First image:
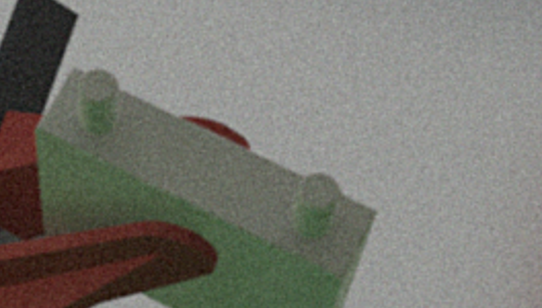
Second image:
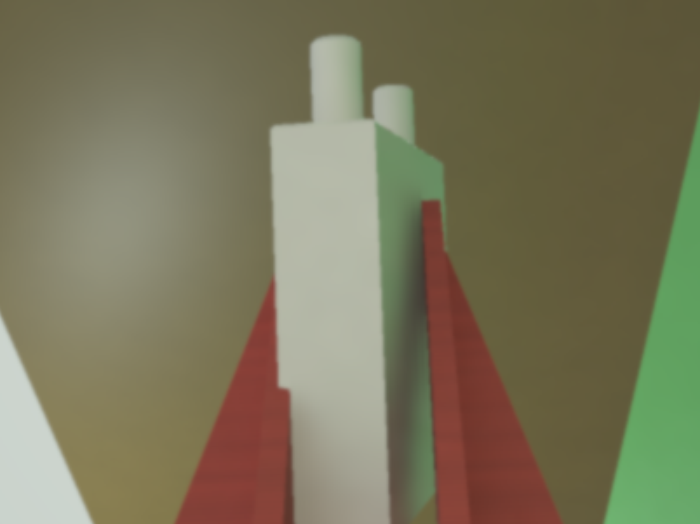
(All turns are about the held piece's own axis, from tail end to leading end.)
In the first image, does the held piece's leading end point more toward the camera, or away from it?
toward

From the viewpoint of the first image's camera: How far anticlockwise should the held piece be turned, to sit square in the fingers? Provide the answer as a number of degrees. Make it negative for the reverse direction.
+11

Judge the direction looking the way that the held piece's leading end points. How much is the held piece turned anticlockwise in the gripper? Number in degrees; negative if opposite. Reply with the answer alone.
+11
